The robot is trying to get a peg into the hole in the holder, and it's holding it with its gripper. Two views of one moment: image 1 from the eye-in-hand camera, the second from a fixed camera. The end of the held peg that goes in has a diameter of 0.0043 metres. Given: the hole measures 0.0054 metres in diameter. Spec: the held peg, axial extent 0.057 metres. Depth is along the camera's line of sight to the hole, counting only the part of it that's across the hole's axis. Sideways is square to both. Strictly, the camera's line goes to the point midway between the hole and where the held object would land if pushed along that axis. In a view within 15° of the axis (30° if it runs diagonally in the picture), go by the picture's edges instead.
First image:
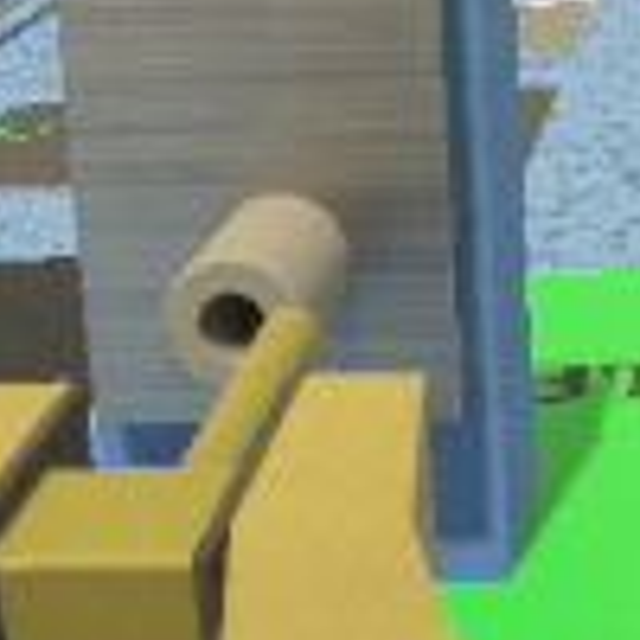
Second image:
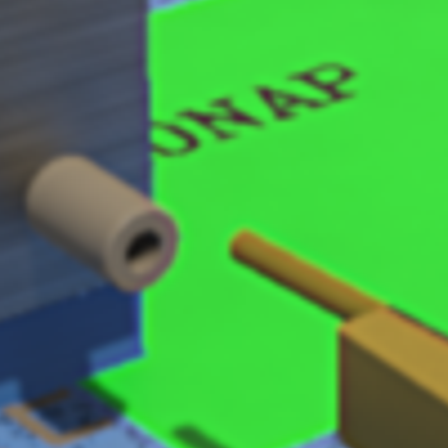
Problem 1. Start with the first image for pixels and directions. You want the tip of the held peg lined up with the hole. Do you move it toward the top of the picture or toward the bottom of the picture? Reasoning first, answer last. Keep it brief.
Tip at (292, 334), hole at (232, 328)
Gap along the axis ≈ 10.5 mm
Pushed straight in, it lands at (320, 291)
Its miss has a component of 35.6 px toward the top of the picture
Scale that way ≈ 12.59 px/mm
Offset = 35.6 / 12.59 = 2.8 mm
Answer: down
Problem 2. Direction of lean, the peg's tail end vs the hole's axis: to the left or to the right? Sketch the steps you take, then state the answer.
Tip at (292, 334)
50 mm back along its center line: (140, 612)
If it were straight, that would be at (100, 627)
The difference has a component of 40.6 px to the right
At about 17.77 px/mm, that's 40.6 / 17.77 = 2.3 mm
Its tail end leans asin(2.3 / 50) = 3° that way, so its tip points to the left
Answer: right
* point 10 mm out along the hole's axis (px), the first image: (201, 370)
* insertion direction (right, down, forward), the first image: [0.00, -0.37, 0.93]
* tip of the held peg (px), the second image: (241, 246)
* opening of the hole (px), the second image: (144, 251)
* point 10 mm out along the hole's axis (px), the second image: (191, 281)
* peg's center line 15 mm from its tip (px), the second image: (321, 289)
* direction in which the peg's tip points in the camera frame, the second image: [-0.60, -0.29, 0.75]
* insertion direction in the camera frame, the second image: [-0.56, -0.32, 0.76]
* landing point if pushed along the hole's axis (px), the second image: (191, 214)
